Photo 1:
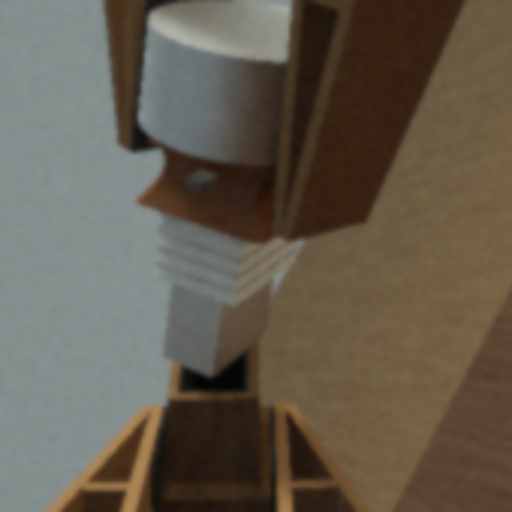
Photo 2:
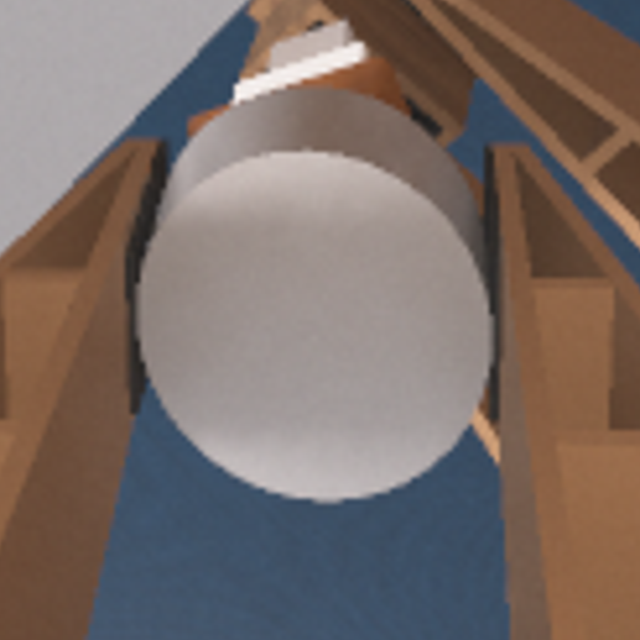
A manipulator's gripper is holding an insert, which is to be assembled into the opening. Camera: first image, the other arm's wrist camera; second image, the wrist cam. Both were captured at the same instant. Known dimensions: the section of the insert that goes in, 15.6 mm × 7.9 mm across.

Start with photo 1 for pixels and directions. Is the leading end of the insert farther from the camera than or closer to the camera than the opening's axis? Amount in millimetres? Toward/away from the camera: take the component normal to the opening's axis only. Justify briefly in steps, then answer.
Photo 1: leading end at [215, 346], opening at [215, 360]
Photo 2: leading end at [337, 98], opening at [351, 103]
Let g be the gap along the axis, d the offset away from photo 1's camera, and s the offset to the right in photo 1
s ≈ 0.1 mm
In photo 1 it looks 2.0 mm out along the axis: 0.87 g + 0.5 d = 2.0
In photo 2 it looks -1.5 mm across the axis (right is positive): -0.91 d + 0.41 s = -1.5
Solving: g = 1.3 mm, d = 1.7 mm
So: Farther, 1.7 mm
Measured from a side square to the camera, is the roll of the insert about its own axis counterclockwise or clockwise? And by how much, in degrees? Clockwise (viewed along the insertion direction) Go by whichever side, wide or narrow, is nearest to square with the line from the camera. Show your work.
Across its leading end, its midline runs from [193, 337] to [238, 355]
Square to the camera, that would run from [189, 343] to [241, 350]
So it's rolled about 26° clockwise
So: Clockwise, 26°
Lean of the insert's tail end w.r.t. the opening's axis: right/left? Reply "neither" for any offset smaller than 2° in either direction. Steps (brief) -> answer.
Leading end at [215, 346]
30 mm back along its center line: [243, 149]
If it were straight, that would be at [208, 146]
The difference has a component of 34.0 px right
At about 7.61 px/mm, that's 34.0 / 7.61 = 4.5 mm
Its tail end leans asin(4.5 / 30) = 9° that way, so its leading end points left
So: Right
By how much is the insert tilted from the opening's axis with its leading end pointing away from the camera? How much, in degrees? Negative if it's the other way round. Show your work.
If it were straight, the insert would be seen about 61° from end-on
It's seen about 60° from end-on
Its tail end leans 61 - 60 = 1° closer to the camera, so its leading end points farther from the camera
So: 1
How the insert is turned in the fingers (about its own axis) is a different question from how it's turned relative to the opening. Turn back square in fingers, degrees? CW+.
+20°
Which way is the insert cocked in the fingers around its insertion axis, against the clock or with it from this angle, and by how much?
Against the clock, 20°
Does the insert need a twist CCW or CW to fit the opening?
It needs a 28° twist CCW.
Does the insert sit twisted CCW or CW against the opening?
It sits twisted 28° CW.
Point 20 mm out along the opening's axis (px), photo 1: [210, 230]
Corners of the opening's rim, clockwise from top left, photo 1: [189, 333], [244, 333], [243, 390], [182, 390]
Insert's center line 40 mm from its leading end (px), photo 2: [318, 290]
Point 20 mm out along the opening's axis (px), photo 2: [320, 208]
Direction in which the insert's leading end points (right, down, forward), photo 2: [0.03, -0.25, 0.97]
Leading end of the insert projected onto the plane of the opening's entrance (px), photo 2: [339, 92]
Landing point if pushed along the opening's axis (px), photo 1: [215, 354]
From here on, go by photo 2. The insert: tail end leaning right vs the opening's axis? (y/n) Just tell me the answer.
Yes
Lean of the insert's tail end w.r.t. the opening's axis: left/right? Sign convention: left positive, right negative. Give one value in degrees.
-5
